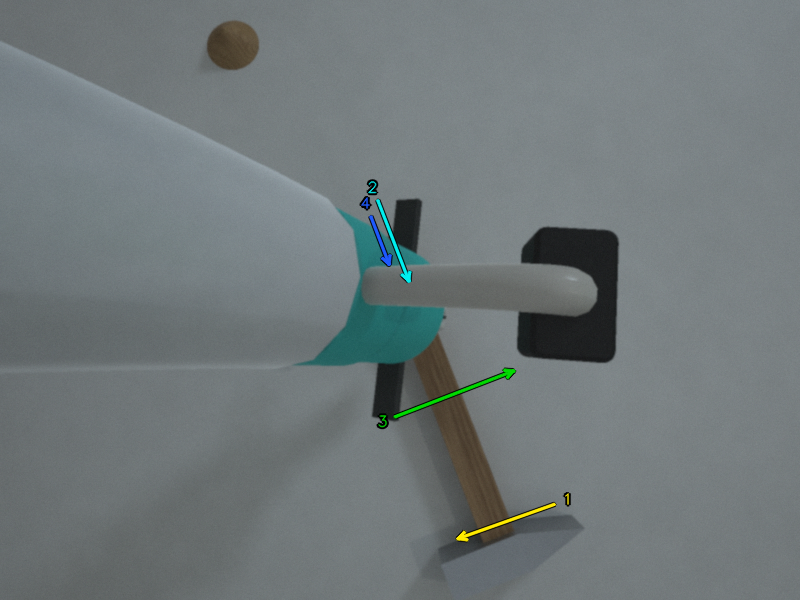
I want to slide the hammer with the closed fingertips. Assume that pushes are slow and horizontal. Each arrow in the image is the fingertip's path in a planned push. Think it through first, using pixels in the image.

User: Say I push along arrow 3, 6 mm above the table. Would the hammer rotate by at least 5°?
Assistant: Center of mass: (491, 529)
Path: (395, 416) to (513, 371)
Looking along the push, its line passes 94 mm left of the center of mass.
Pushing on the left turns it clockwise.
Answer: Yes.
